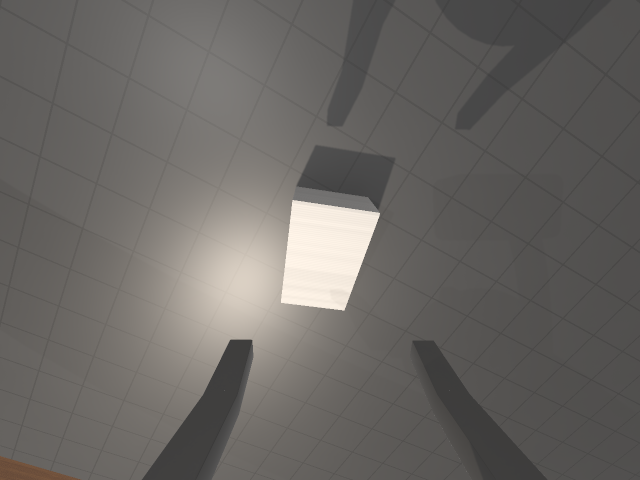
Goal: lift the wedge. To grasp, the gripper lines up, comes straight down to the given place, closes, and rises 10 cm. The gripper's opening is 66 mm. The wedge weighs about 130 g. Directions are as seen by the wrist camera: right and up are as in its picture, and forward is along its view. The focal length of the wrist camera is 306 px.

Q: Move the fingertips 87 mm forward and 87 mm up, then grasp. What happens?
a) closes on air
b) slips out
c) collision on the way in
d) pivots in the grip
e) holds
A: a

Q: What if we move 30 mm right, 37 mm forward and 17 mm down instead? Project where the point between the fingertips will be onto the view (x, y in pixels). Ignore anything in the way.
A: (385, 355)

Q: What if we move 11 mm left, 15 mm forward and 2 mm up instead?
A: (307, 332)

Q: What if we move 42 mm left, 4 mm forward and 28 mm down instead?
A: (235, 411)

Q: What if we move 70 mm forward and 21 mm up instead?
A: (327, 277)
